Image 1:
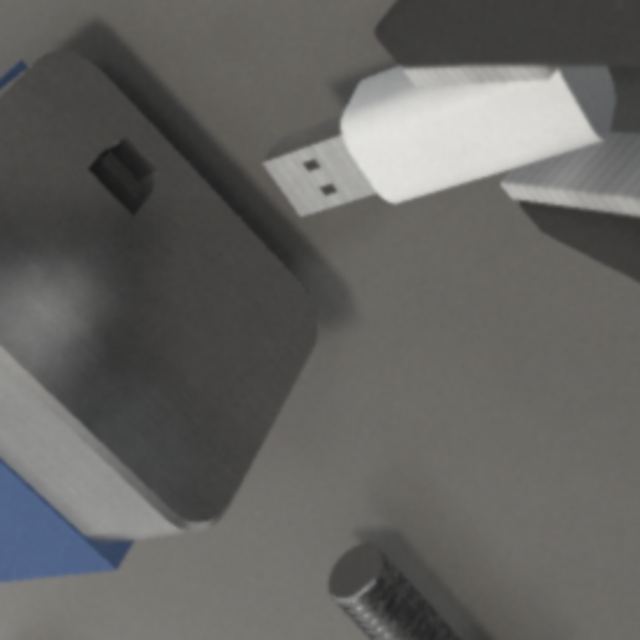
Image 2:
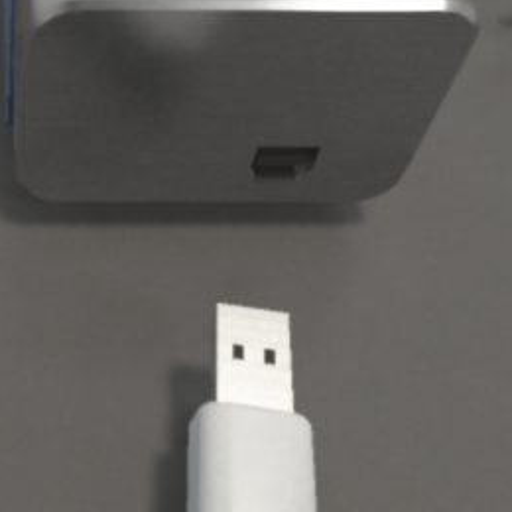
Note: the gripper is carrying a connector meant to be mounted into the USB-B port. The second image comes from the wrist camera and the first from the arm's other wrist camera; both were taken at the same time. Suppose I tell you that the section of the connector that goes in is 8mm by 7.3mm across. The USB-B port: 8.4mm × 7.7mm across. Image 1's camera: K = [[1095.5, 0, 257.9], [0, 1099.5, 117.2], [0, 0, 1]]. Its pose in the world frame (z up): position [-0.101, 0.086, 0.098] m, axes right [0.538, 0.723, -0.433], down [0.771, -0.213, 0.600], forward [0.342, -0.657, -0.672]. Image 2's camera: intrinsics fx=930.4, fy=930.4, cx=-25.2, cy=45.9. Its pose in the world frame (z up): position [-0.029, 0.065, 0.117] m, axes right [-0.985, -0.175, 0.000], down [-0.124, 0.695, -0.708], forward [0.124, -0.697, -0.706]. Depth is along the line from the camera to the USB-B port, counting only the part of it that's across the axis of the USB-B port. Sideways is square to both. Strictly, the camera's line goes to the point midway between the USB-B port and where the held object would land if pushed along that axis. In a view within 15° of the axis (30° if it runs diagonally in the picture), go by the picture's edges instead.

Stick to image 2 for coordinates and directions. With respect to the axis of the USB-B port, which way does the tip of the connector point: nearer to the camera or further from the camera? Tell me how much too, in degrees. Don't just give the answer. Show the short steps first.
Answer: If it were straight, the connector would be seen about 62° from end-on
It's seen about 66° from end-on
Its rear end leans 66 - 62 = 4° further from the camera, so its tip points nearer to the camera
Final answer: Nearer, 4°
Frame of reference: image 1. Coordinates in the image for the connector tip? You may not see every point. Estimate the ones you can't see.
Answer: (290, 171)
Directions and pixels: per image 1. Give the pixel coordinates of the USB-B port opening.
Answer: (126, 173)
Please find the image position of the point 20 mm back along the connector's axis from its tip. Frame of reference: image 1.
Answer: (439, 120)
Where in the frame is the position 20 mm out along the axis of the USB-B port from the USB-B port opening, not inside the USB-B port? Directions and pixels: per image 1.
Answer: (219, 119)
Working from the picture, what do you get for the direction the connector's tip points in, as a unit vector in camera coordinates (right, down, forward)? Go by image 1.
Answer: [-0.76, 0.29, 0.58]
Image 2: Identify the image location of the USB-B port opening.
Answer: (282, 164)
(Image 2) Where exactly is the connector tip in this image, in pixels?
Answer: (245, 318)
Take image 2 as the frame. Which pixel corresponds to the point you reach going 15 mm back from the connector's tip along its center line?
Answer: (248, 449)
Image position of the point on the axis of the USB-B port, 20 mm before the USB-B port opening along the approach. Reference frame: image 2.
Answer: (321, 296)
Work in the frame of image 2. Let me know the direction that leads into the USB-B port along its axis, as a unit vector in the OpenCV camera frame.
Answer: [0.00, -0.71, 0.71]
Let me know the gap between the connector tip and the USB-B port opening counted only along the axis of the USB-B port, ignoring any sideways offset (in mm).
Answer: 22.9 mm
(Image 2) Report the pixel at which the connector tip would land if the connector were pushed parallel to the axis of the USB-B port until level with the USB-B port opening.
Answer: (211, 165)
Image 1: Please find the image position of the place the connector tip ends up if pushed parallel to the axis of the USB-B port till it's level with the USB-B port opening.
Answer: (178, 226)
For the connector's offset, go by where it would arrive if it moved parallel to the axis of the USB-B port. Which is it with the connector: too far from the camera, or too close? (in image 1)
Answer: Too far from the camera, 3.4 mm.
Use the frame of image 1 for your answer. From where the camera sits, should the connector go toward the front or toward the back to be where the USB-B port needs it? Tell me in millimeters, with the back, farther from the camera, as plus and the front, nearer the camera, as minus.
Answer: -3.4 mm
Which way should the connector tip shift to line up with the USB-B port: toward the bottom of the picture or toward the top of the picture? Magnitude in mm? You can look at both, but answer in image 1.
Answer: Up, 9.1 mm
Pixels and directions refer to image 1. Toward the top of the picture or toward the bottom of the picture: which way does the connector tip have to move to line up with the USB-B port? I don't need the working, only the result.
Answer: Up
